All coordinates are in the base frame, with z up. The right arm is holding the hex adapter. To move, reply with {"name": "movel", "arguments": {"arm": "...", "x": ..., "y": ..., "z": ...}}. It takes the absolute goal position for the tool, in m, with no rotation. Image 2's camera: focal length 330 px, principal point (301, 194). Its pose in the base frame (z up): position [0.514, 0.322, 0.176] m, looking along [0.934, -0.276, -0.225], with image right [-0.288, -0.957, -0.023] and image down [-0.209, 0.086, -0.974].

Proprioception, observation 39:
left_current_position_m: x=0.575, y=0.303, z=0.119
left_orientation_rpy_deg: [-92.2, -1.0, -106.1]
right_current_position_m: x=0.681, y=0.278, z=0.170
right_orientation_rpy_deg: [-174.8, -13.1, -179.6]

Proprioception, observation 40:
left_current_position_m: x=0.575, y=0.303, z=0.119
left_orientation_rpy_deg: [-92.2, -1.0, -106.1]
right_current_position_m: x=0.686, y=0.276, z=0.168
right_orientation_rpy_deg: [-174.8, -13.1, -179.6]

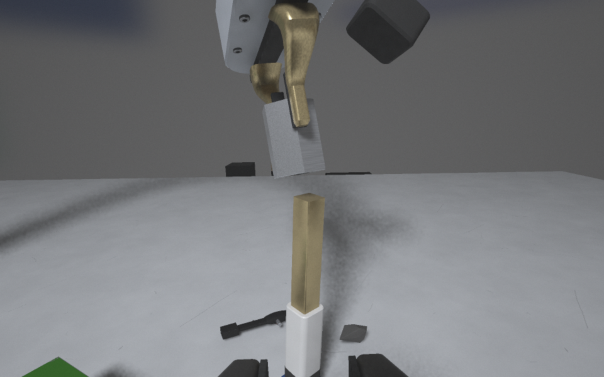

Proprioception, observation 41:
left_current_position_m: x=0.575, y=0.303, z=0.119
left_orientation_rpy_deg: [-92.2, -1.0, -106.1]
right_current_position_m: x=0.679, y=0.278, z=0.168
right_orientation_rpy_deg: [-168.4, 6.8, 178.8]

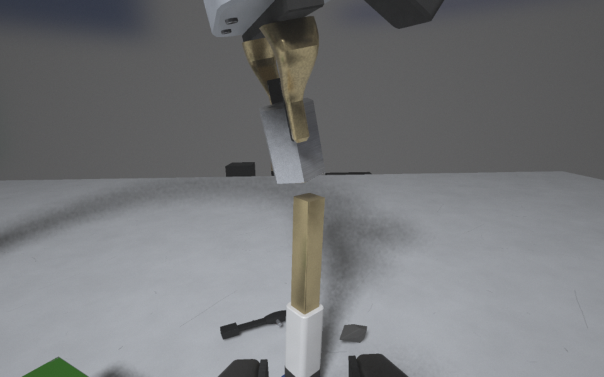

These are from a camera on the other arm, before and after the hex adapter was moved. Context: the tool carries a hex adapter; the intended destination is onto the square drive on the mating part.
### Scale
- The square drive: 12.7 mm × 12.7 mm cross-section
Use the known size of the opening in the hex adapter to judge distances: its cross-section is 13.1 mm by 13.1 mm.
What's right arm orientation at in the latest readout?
[-168.4, 6.8, 178.8]
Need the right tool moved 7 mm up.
{"name": "movel", "arguments": {"arm": "right", "x": 0.679, "y": 0.278, "z": 0.175}}
